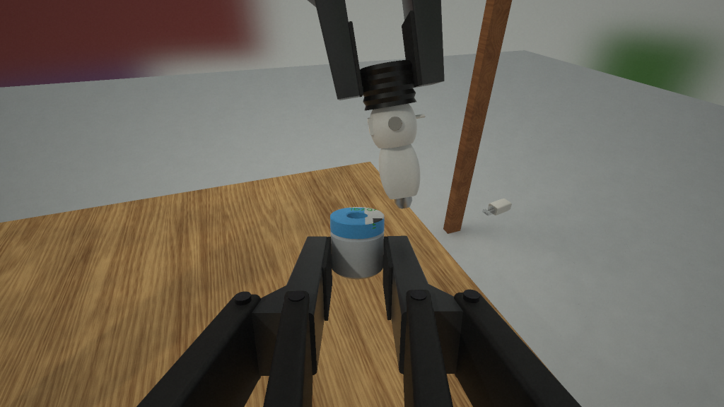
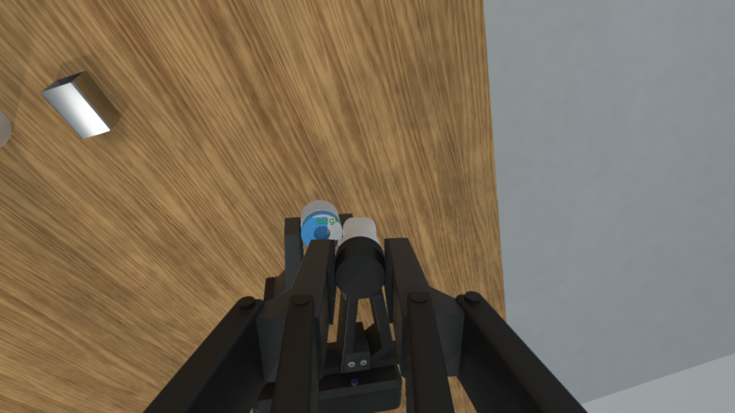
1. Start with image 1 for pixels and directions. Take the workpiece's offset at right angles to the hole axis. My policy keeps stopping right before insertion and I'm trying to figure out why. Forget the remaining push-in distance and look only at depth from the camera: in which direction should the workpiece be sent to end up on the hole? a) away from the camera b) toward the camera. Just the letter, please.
b
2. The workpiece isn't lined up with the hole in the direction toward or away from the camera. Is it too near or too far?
Too far
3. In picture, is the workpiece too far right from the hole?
Yes
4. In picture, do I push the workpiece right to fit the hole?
No
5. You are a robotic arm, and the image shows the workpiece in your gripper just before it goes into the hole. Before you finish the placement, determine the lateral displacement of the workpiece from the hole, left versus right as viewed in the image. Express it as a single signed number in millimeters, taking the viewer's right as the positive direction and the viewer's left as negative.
+19 mm
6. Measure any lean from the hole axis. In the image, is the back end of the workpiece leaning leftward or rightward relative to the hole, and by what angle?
Leftward, 9°
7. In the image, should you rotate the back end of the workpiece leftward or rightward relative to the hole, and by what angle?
Rightward, 9°
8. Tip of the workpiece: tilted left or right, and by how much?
Right by 9°
